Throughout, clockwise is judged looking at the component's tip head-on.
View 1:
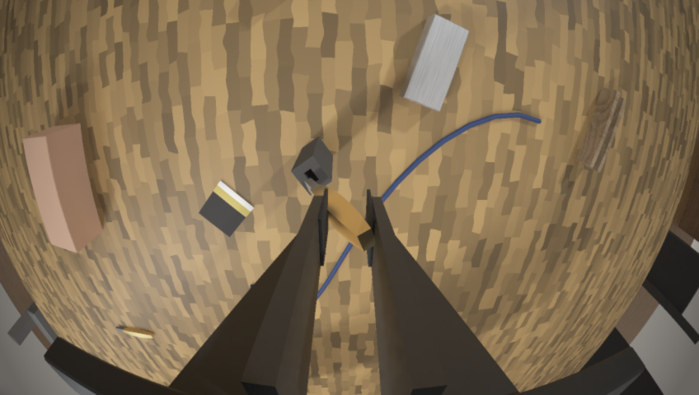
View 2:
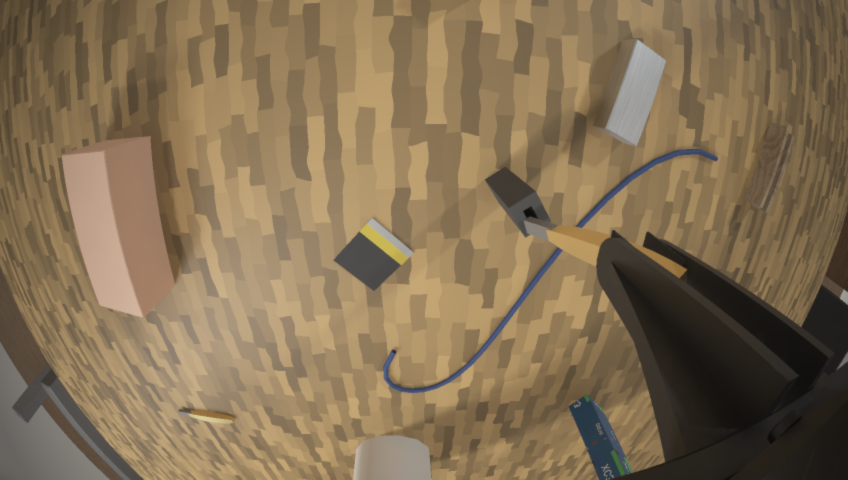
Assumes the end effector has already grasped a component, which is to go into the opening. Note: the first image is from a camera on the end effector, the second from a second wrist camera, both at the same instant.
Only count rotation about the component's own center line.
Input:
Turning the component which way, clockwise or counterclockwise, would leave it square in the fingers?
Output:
Counterclockwise
